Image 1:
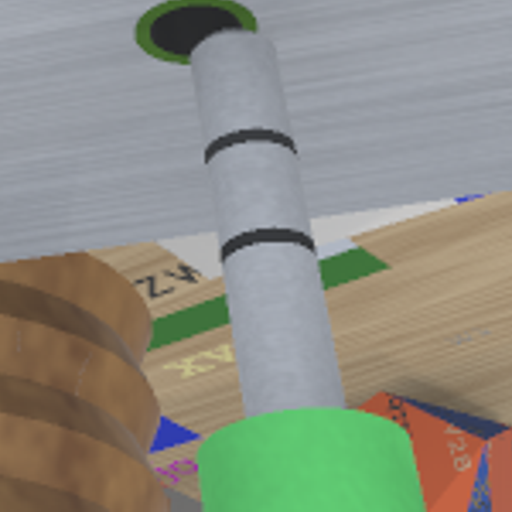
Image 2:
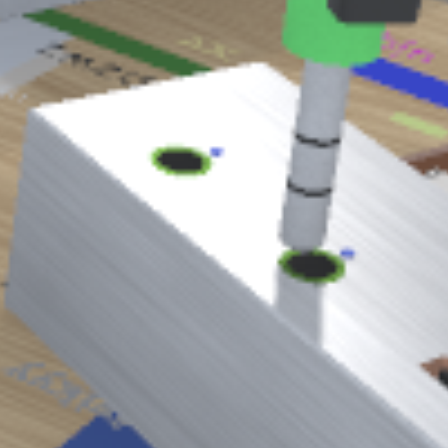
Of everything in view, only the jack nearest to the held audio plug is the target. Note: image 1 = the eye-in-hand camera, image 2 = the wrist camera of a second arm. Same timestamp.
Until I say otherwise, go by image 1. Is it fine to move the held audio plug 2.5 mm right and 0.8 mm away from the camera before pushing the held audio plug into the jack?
No. That move goes the wrong way. Shift the held audio plug 2.5 mm left and 0.8 mm away from the camera. Then slide it straight in.

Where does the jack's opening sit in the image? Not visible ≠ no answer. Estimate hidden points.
(195, 30)

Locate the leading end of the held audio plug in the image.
(231, 45)

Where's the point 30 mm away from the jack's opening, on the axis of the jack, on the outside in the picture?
(244, 427)

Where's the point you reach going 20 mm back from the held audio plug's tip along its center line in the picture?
(275, 299)

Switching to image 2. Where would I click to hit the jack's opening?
(312, 265)

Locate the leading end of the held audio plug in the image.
(300, 244)

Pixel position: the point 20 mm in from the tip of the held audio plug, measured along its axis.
(321, 112)

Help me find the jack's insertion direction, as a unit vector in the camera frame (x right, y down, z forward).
[-0.19, 0.92, 0.34]

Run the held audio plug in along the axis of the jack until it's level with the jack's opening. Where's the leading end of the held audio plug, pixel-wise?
(298, 256)

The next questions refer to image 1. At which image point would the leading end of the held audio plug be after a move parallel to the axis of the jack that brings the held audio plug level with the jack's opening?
(227, 21)
